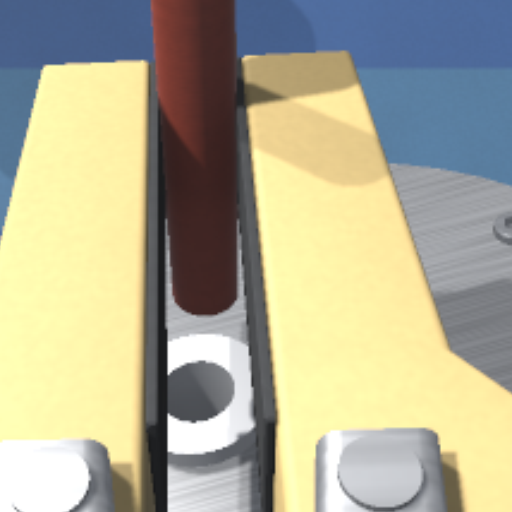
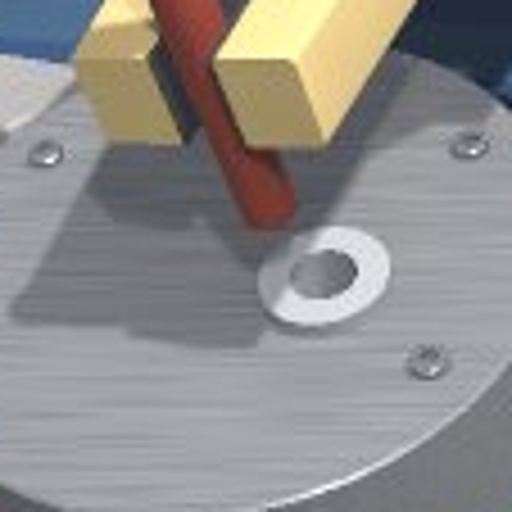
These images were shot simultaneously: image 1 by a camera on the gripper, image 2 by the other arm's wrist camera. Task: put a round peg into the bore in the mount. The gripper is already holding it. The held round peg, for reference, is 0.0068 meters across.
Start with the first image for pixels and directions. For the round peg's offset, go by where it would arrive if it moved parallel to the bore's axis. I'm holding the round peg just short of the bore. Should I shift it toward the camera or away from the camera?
I should shift it toward the camera.

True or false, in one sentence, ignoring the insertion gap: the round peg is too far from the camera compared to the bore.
True, it is too far from the camera.

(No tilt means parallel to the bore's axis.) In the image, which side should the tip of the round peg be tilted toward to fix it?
Right

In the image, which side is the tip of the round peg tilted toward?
Left

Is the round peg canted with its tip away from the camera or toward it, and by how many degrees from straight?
Tip away from the camera, 2°

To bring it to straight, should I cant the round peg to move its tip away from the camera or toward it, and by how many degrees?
Tip toward the camera, 2°

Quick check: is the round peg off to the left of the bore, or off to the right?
It's off to the right.
